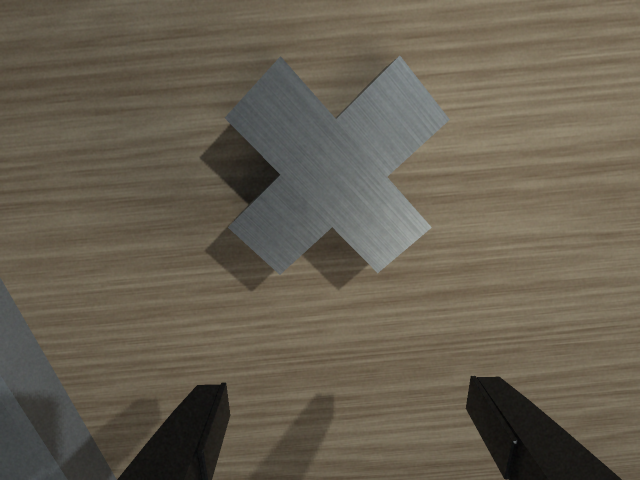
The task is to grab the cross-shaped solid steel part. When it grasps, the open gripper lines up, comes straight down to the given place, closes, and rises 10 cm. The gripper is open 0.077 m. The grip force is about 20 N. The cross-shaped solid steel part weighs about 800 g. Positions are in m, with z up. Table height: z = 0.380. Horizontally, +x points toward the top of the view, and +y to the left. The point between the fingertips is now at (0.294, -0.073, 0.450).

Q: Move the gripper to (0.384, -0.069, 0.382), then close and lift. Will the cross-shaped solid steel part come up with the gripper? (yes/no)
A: no

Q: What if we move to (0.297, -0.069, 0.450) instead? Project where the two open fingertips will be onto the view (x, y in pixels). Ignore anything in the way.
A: (216, 389) and (457, 383)

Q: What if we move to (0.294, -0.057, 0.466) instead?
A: (158, 443) and (437, 435)

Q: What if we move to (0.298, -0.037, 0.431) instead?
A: (143, 350) and (352, 345)

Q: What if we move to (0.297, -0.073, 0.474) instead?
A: (204, 462) and (511, 453)

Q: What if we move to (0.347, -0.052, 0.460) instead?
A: (112, 254) and (430, 248)

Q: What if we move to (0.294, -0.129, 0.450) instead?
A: (405, 395) and (639, 389)

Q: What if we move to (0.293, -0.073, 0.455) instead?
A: (225, 413) and (474, 405)
